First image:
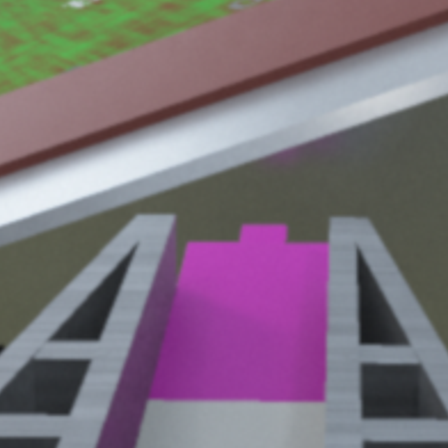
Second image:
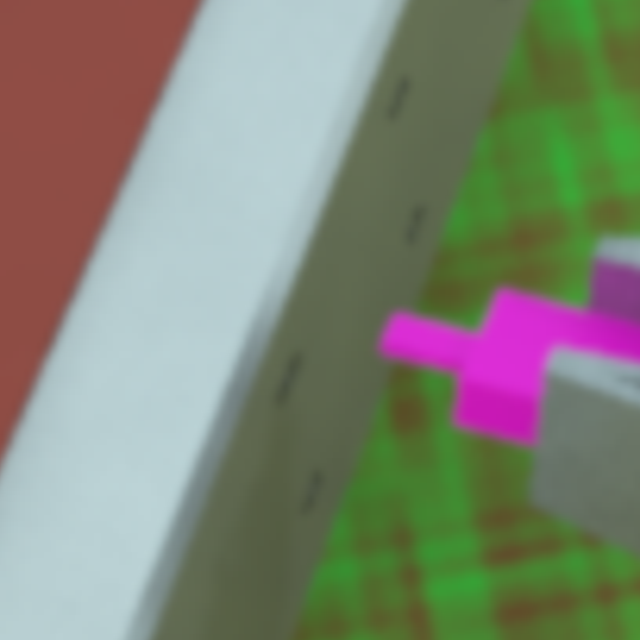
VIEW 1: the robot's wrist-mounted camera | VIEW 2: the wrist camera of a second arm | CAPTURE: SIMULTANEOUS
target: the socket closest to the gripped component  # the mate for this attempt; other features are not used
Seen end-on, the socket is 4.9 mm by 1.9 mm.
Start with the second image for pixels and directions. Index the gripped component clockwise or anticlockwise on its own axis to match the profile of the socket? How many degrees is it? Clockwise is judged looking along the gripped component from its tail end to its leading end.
Anticlockwise, 21°
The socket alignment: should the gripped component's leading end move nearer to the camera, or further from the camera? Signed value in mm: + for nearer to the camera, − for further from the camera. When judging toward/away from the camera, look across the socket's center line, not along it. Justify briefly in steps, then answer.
The second image: leading end at [388, 332], socket at [288, 378]
The first image: leading end at [264, 230], socket at [263, 265]
Let g be the gap along the axis, d the offset away from the second image's camera, and s the offset downward in the second image
s ≈ -6.6 mm
In the second image it looks 7.7 mm out along the axis: 0.97 g + 0.23 d = 7.7
In the first image it looks -0.4 mm across the axis (right is positive): 0.8 d - 0.6 s = -0.4
Solving: g = 9.2 mm, d = -5.4 mm
Final answer: -5.4
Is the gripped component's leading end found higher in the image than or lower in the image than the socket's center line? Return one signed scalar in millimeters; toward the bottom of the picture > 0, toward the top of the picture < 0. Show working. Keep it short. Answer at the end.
Leading end at [388, 332], socket at [288, 378]
Gap along the axis ≈ 9.3 mm
Pushed straight in, it lands at [294, 307]
Its miss has a component of 70.6 px toward the top of the picture
Scale that way ≈ 10.65 px/mm
Offset = 70.6 / 10.65 = 6.6 mm
Final answer: -6.6
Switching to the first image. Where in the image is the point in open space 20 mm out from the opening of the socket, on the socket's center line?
[249, 367]
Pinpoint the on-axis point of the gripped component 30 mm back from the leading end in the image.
[241, 405]
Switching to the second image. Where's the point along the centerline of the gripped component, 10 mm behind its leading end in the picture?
[491, 359]
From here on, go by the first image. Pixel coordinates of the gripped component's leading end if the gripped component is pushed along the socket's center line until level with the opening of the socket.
[270, 191]
